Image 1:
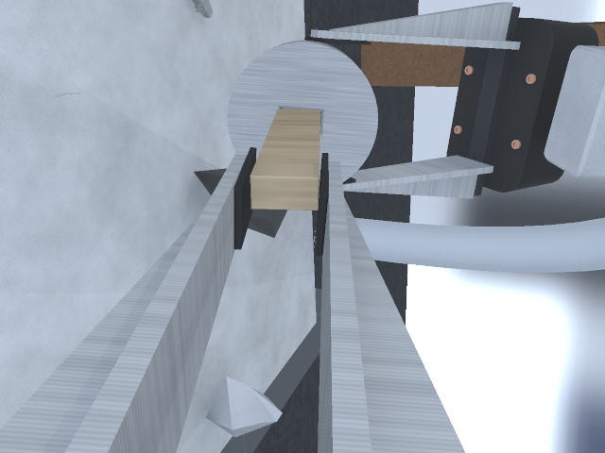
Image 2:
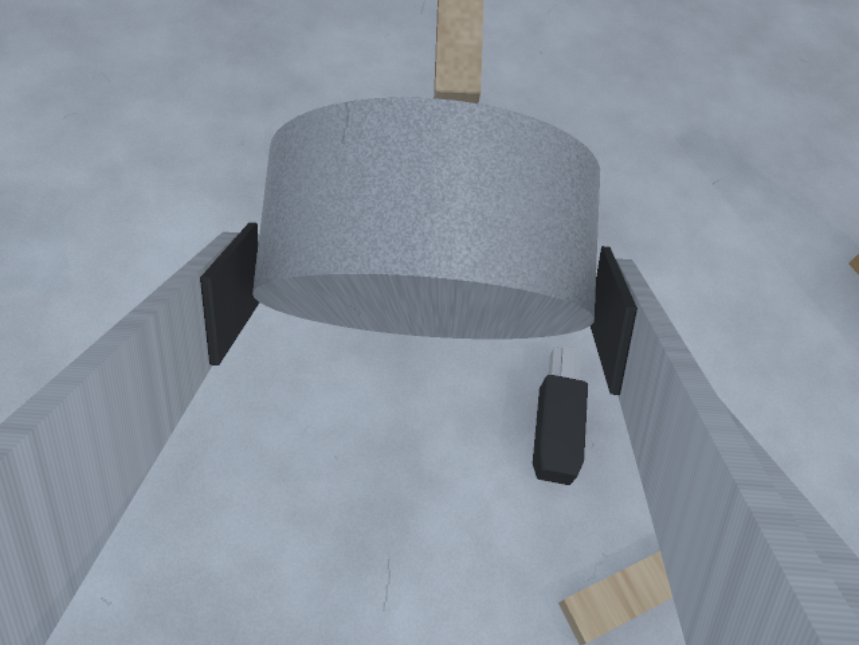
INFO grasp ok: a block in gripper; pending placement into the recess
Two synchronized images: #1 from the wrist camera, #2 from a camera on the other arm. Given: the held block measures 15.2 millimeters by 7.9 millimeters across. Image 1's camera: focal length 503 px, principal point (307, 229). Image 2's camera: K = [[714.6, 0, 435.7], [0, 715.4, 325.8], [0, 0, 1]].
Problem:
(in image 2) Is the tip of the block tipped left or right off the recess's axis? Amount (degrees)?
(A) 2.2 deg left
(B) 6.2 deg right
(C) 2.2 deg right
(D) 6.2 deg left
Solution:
C
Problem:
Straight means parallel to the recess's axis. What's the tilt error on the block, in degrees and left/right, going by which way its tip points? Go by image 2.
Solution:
2.2° right
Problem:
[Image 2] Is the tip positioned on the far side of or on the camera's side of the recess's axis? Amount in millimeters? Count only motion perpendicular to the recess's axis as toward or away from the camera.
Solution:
0 mm
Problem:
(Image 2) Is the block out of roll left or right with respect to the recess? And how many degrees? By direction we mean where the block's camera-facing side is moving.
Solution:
3.0 deg right
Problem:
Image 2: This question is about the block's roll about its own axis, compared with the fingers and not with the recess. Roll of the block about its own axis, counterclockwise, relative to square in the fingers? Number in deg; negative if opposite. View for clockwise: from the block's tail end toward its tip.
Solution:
2.9
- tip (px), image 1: (299, 120)
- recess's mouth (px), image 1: (300, 121)
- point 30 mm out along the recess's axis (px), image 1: (296, 137)
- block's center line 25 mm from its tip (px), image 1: (295, 137)
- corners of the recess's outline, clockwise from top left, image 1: (279, 107), (322, 111), (320, 134), (278, 131)
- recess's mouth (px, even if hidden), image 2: (436, 175)
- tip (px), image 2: (455, 111)
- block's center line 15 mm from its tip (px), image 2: (457, 35)
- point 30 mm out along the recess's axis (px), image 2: (448, 22)
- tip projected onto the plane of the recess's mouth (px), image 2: (450, 177)
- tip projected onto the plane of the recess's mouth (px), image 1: (300, 114)
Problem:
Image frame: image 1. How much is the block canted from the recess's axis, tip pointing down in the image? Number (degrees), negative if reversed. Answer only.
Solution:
-2.2
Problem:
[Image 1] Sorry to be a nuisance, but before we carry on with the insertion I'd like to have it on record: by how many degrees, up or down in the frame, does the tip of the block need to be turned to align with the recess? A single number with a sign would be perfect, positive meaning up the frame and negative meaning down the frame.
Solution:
-2.2°
